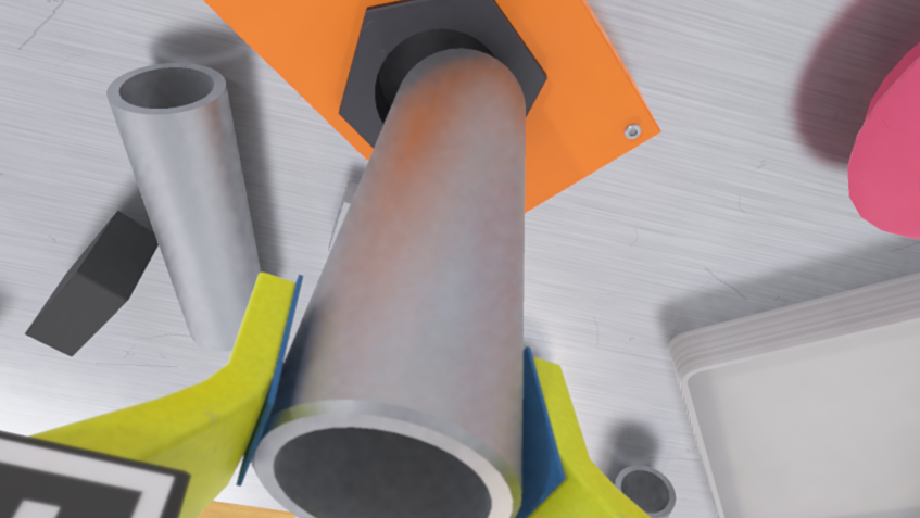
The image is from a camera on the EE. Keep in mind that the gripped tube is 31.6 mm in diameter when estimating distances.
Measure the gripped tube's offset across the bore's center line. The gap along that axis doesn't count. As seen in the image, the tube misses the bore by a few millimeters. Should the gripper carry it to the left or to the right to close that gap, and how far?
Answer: To the left, 4.7 mm
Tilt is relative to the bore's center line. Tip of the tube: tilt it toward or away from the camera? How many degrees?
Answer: Toward, 3°
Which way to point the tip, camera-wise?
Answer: Toward the camera.
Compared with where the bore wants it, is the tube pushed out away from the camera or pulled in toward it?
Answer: Pushed out
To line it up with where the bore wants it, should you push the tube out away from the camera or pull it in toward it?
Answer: Pull in
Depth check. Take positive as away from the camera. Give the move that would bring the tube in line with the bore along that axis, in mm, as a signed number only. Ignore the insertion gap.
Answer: -2.3
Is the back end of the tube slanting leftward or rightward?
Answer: It slants leftward.
